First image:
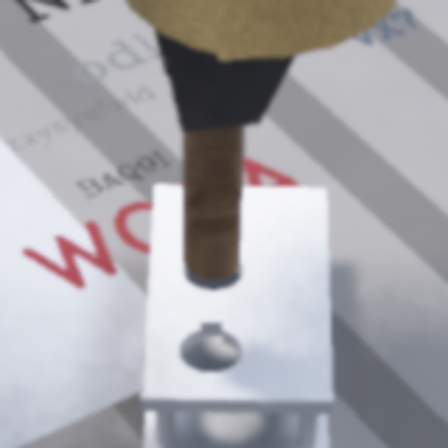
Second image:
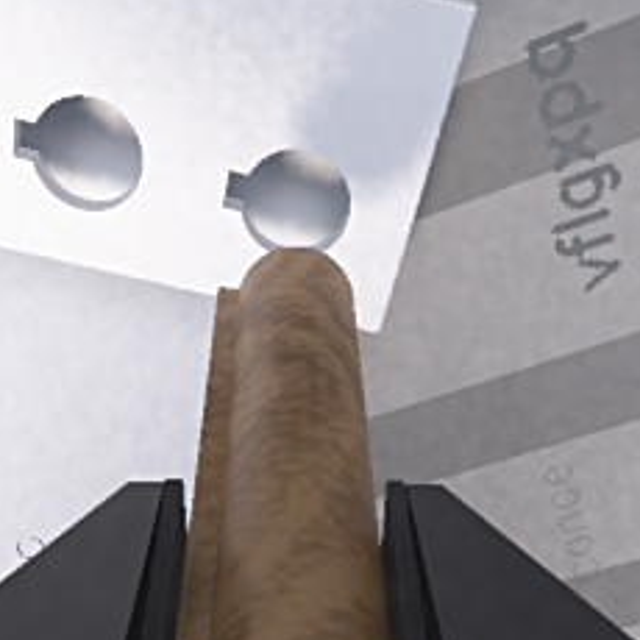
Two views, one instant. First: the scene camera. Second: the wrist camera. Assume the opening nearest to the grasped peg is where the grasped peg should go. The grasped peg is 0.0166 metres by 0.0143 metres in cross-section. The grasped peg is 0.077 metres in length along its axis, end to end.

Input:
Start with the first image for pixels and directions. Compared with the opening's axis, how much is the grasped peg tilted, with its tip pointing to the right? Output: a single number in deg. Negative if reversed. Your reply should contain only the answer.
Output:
-0.5

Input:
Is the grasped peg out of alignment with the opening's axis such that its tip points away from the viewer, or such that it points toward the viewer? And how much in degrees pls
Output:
2.2° away

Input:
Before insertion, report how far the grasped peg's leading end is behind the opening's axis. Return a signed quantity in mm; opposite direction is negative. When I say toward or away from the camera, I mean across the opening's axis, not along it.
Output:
-1.2

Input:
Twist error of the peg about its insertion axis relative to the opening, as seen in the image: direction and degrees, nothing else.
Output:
counterclockwise 12.2°

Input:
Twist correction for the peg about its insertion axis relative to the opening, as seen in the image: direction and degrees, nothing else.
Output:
clockwise 12.2°
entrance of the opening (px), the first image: (210, 350)
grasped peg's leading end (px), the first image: (211, 259)
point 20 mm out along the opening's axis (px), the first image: (211, 292)
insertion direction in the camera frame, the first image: [-0.03, 0.72, 0.69]
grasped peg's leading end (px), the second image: (295, 302)
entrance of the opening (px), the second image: (295, 205)
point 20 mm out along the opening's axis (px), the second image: (290, 261)
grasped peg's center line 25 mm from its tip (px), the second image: (296, 405)
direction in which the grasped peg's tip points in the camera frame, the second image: [-0.01, -0.63, 0.78]
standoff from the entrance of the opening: 32.0 mm
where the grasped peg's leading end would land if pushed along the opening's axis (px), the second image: (303, 207)
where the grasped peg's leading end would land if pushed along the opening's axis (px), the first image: (210, 353)
